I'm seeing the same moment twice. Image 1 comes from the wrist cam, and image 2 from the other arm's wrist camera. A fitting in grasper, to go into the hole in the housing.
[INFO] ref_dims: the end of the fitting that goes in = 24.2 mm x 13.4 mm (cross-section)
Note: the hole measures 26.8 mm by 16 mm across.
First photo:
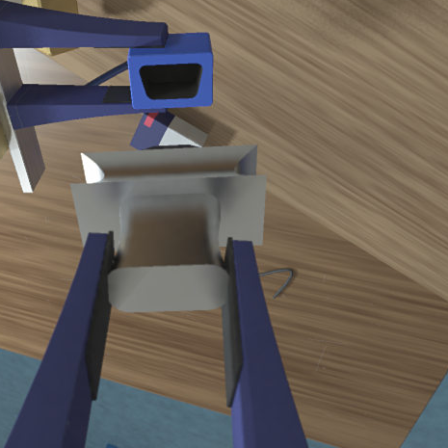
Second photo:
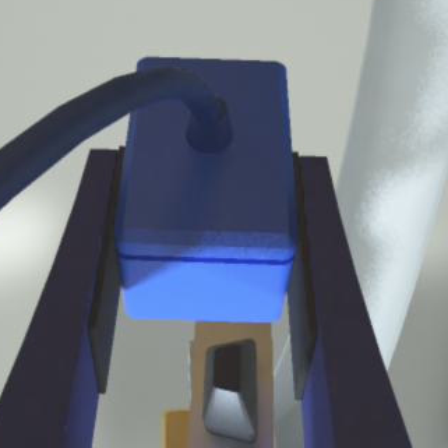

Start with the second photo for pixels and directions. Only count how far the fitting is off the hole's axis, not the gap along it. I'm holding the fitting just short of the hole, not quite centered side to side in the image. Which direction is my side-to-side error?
Rightward.

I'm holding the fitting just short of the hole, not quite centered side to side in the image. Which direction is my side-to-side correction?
Leftward.

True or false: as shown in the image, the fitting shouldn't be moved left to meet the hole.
False

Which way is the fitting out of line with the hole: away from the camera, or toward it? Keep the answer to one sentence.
It is out of line away from the camera.

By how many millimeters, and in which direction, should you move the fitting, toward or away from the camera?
0.8 mm toward the camera

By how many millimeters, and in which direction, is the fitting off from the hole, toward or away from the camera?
0.8 mm away from the camera

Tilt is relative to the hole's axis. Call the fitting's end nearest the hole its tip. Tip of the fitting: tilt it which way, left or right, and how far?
6° to the right

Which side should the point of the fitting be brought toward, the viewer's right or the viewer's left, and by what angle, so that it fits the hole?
The viewer's right, 6°
